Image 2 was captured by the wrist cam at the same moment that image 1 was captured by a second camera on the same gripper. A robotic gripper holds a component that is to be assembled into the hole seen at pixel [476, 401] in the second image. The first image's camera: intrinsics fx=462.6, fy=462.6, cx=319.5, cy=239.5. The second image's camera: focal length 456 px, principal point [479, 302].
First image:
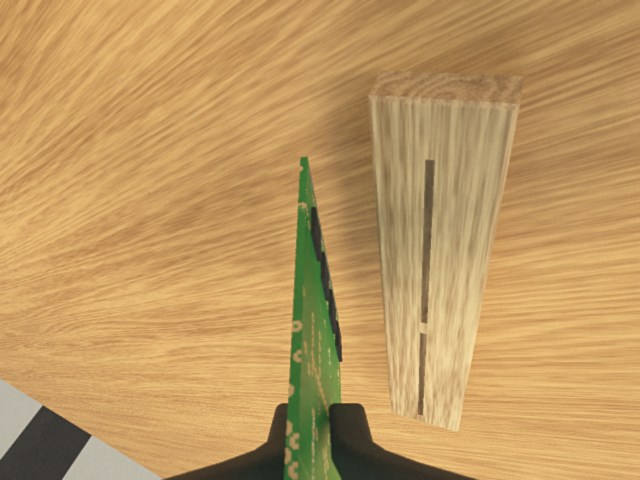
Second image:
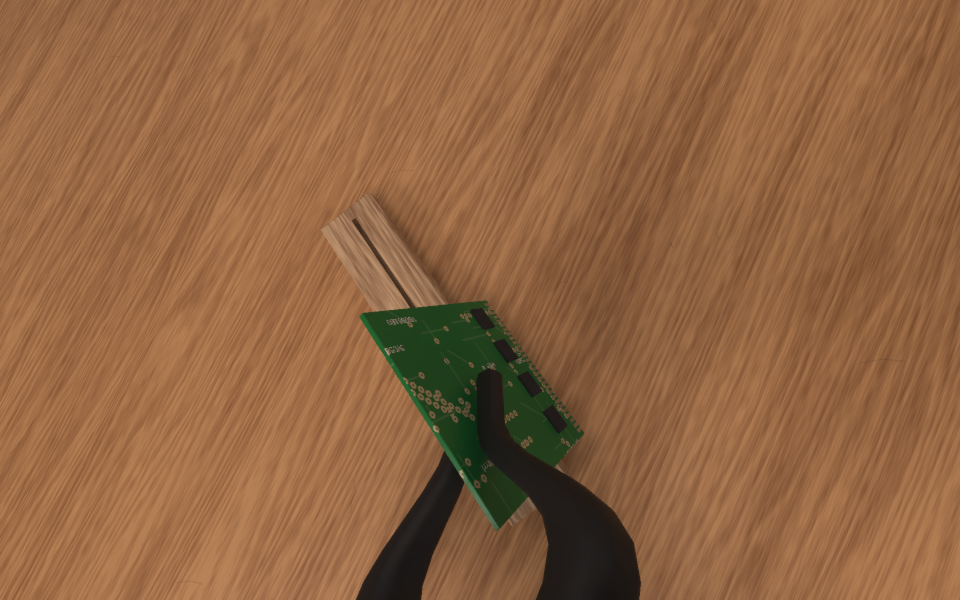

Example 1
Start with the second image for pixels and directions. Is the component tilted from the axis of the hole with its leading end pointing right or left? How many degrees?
right, 16.7°
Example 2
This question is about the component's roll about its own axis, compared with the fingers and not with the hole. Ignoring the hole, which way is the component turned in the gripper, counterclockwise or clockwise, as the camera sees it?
It's turned counterclockwise in the gripper.
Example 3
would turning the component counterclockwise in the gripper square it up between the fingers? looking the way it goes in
no
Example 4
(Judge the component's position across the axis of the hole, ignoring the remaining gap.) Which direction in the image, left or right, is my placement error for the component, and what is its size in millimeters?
Right, 22.2 mm
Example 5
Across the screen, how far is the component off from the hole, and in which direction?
22.2 mm to the right
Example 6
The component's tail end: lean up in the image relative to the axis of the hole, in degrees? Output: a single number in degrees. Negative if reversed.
-12.3
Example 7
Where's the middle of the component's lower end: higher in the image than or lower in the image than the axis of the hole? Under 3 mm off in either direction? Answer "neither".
higher
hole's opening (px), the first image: [426, 256]
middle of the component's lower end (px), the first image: [322, 250]
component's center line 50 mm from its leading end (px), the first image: [323, 445]
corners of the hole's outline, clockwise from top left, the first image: [425, 161], [434, 162], [427, 322], [420, 321]
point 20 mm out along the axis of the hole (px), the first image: [407, 320]
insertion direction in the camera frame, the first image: [0.35, -0.71, 0.61]
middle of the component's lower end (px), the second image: [531, 364]
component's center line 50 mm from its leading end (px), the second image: [464, 396]
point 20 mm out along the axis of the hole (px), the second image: [464, 403]
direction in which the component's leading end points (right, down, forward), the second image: [0.47, -0.05, 0.88]
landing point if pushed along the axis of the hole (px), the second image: [533, 365]
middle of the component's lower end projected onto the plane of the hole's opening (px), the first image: [330, 235]
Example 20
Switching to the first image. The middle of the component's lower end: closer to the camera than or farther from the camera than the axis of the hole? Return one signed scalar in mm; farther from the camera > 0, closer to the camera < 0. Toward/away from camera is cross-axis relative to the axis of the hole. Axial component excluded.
5.9
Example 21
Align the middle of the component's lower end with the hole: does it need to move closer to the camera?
yes
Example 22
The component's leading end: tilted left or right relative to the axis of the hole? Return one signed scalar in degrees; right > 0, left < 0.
-19.9
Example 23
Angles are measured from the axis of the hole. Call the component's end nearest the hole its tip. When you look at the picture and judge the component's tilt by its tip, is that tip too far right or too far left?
The tip is too far left.
